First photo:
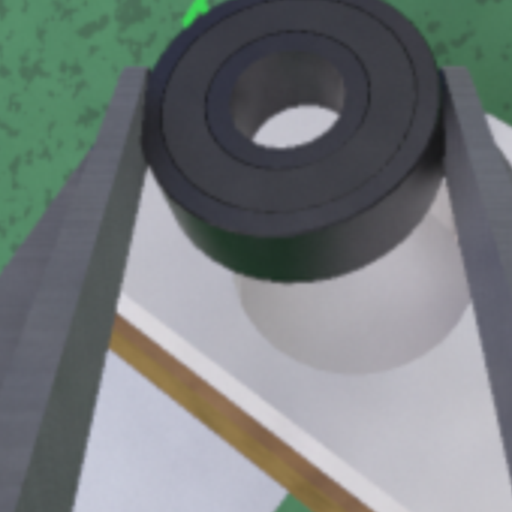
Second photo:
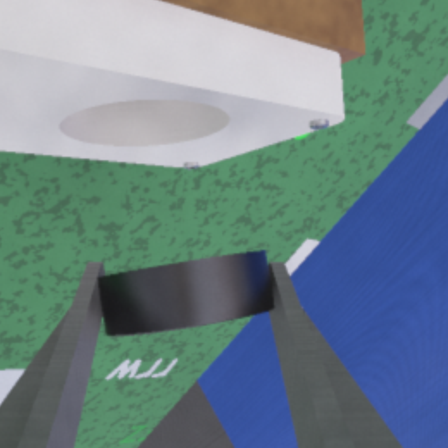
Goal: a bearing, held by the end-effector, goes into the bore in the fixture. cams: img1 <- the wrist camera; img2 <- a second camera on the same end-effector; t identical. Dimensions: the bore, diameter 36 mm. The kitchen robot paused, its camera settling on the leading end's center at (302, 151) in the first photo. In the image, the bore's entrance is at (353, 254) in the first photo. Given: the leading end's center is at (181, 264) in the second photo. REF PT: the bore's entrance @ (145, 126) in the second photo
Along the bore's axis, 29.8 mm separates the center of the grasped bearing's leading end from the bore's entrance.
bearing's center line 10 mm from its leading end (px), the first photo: (289, 107)
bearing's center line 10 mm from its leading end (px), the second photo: (189, 311)
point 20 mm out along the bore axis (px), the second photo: (151, 219)
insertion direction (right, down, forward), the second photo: [-0.06, -1.00, 0.05]
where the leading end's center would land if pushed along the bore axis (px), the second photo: (172, 124)

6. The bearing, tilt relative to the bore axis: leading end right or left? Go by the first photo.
right
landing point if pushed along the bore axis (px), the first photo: (314, 255)

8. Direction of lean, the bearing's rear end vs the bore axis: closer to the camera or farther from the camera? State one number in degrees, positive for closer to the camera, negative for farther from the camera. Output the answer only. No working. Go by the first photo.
-1.5

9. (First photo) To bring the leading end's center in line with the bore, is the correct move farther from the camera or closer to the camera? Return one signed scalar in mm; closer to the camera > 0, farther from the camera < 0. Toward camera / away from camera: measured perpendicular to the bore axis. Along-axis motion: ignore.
+0.4

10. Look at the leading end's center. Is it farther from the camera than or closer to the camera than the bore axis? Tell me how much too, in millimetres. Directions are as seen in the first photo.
farther, 0.4 mm
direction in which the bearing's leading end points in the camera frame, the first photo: [0.16, 0.58, 0.80]
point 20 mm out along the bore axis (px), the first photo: (351, 189)
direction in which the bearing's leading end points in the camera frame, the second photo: [-0.16, -0.99, 0.03]
